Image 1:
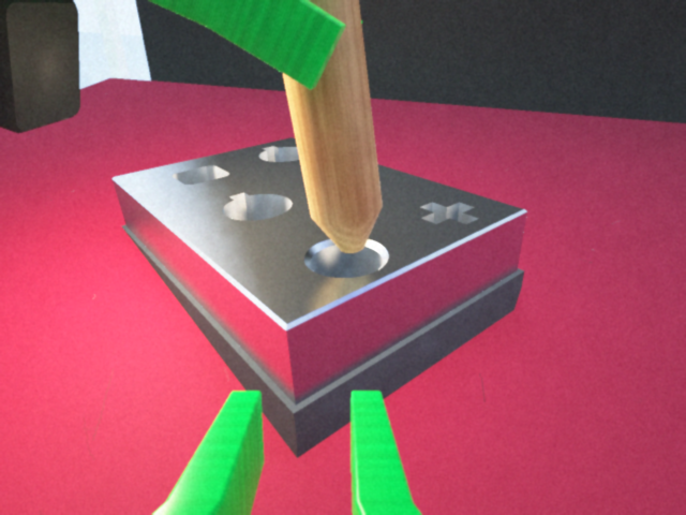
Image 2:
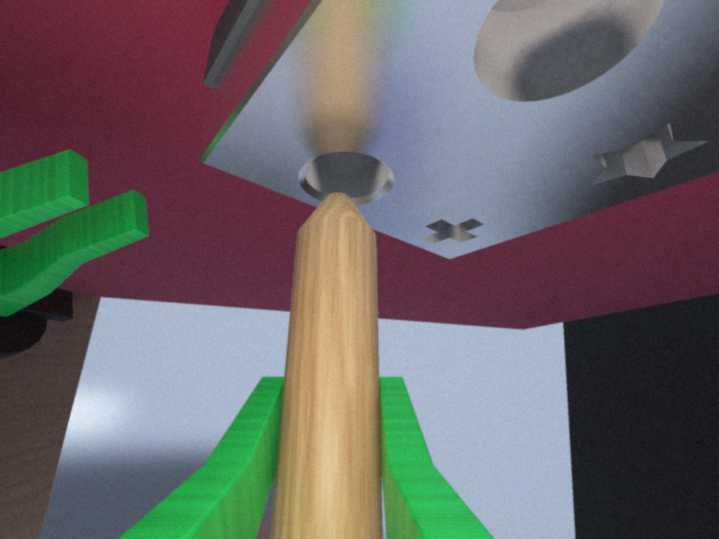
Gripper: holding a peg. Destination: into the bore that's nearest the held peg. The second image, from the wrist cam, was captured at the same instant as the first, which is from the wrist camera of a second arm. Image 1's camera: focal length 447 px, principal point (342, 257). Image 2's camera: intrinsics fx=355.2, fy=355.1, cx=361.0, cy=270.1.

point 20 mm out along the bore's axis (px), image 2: (345, 240)
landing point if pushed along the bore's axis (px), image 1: (352, 260)
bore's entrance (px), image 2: (346, 182)
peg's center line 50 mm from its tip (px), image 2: (332, 359)
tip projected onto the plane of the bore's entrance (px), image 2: (338, 187)
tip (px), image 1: (352, 247)
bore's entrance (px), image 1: (346, 256)
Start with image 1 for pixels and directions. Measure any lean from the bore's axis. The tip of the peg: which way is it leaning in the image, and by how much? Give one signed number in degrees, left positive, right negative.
-6°
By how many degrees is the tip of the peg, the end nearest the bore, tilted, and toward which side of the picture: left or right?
6° to the right
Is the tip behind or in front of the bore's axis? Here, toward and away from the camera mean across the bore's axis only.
in front
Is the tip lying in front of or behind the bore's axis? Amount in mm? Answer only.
in front, 3.3 mm
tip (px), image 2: (338, 200)
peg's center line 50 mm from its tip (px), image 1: (328, 96)
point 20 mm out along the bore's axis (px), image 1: (343, 203)
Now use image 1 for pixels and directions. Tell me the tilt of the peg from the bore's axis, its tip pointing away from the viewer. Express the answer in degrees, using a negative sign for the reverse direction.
-1
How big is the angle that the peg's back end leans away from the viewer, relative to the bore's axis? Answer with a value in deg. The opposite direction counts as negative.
1
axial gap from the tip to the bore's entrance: 5.0 mm
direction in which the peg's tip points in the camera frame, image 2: [0.00, -0.90, 0.43]
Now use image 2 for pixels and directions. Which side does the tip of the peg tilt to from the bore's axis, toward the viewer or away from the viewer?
away
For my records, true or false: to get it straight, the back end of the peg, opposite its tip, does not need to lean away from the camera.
False
